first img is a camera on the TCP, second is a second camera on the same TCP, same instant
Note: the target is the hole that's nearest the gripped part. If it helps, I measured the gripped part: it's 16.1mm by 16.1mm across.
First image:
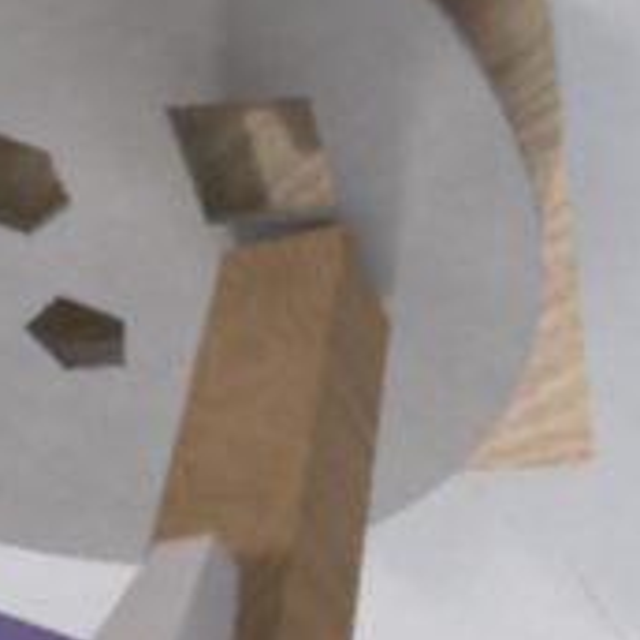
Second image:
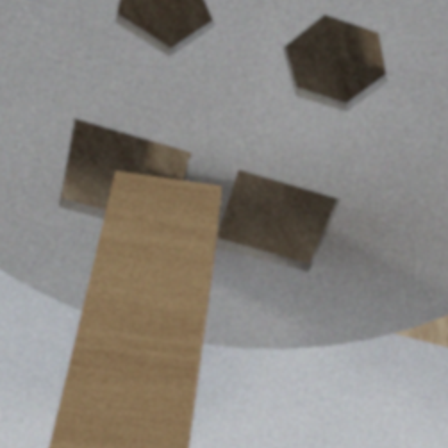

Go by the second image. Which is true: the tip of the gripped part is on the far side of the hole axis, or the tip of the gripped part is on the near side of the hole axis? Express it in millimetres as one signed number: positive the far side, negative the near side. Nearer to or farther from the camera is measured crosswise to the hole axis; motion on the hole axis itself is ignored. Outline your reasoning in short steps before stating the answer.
The second image: tip at (167, 217), hole at (123, 180)
The first image: tip at (309, 285), hole at (304, 320)
Let g be the gap along the axis, d the offset away from the second image's camera, and s the offset to the right in the second image
s ≈ 7.8 mm
In the second image it looks 3.6 mm out along the axis: 0.64 g + 0.77 d - 0.03 s = 3.6
In the first image it looks -4.4 mm out along the axis: 0.68 g - 0.27 d - 0.68 s = -4.4
Solving: g = 2.5 mm, d = 2.9 mm
Final answer: 2.9

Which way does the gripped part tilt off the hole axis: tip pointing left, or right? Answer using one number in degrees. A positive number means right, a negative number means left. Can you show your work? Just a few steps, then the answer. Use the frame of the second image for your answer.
Tip at (167, 217)
30 mm back along its center line: (141, 355)
If it were straight, that would be at (138, 354)
The difference has a component of 3.3 px right
At about 7.26 px/mm, that's 3.3 / 7.26 = 0.5 mm
Its back end leans asin(0.5 / 30) = 1° that way, so its tip points left
Final answer: -1

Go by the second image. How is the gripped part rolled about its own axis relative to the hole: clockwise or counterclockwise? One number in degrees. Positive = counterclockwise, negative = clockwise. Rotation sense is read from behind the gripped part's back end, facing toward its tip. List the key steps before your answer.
Across its tip, its midline runs from (119, 210) to (215, 223)
Matched to the hole, that would run from (119, 204) to (213, 229)
So it's rolled about 10° counterclockwise
Final answer: 10

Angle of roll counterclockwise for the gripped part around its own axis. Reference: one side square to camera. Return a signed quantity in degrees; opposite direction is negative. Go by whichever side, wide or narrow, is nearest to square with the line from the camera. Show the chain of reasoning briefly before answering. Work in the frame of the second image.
Across its tip, its midline runs from (119, 210) to (215, 223)
Square to the camera, that would run from (119, 206) to (214, 227)
So it's rolled about 6° counterclockwise
Final answer: 6

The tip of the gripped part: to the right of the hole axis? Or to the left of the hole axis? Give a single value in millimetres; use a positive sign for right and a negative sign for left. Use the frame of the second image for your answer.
7.8

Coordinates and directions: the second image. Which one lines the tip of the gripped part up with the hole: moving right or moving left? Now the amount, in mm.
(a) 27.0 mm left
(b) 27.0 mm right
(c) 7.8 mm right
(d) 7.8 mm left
d
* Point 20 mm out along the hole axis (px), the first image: (285, 431)
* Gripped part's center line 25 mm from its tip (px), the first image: (283, 428)
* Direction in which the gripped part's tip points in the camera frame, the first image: [0.00, -0.76, 0.65]
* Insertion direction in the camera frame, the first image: [0.00, -0.77, 0.63]
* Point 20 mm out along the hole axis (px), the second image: (101, 266)
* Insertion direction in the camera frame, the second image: [0.02, -0.76, 0.65]
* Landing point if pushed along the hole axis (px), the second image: (169, 207)
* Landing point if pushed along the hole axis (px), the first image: (311, 273)

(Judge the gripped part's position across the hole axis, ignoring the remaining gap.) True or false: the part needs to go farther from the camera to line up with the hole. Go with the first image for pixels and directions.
True

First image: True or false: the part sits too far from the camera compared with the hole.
False
